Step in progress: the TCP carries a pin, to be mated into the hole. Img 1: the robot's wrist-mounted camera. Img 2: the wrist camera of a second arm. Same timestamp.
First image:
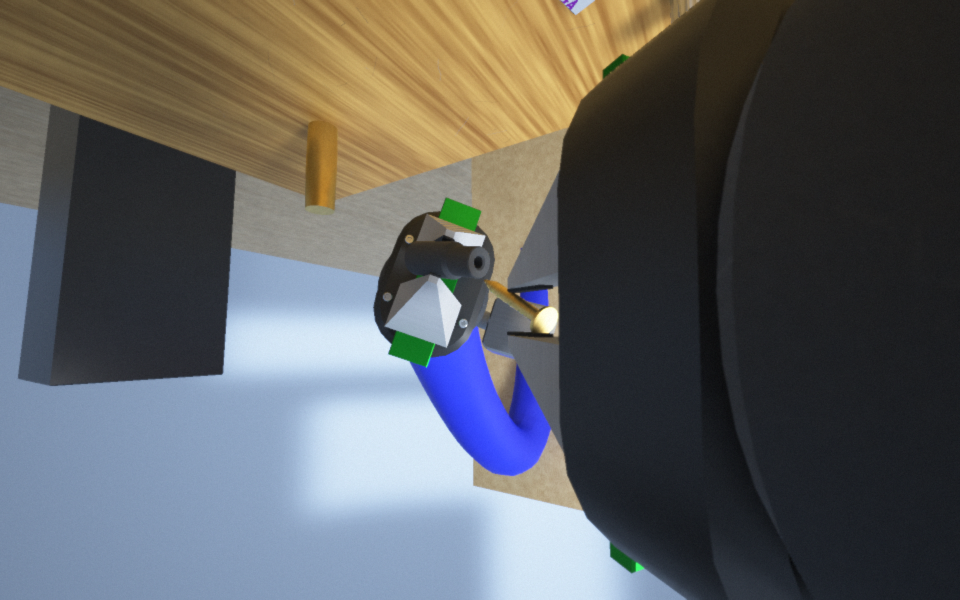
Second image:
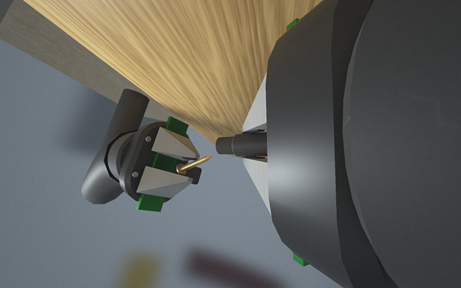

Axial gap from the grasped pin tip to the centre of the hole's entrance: 7.1 mm
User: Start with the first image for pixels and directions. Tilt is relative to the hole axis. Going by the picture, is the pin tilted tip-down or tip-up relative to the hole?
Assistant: tip-up
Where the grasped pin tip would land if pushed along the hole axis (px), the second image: (220, 155)
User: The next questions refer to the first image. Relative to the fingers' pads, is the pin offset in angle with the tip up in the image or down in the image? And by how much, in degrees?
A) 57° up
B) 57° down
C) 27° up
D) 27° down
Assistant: C
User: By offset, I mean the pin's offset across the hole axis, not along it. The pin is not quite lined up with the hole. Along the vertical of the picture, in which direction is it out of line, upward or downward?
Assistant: Downward
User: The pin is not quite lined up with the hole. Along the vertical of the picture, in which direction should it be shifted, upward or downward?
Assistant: Upward
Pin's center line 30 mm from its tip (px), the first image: (540, 318)
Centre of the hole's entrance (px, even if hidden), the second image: (219, 145)
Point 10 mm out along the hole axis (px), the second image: (207, 146)
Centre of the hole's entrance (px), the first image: (479, 262)
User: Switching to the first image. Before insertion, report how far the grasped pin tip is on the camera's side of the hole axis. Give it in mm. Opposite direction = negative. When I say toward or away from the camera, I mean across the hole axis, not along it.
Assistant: 3.9
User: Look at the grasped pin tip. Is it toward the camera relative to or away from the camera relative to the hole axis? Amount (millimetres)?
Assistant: Toward, 3.9 mm
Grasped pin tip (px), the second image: (212, 155)
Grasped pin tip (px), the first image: (484, 280)
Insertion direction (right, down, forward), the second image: [0.90, -0.03, -0.44]
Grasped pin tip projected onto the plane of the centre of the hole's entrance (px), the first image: (470, 278)
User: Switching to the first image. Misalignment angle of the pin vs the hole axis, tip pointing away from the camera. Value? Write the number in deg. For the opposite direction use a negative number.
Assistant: 8
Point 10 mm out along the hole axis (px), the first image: (499, 263)
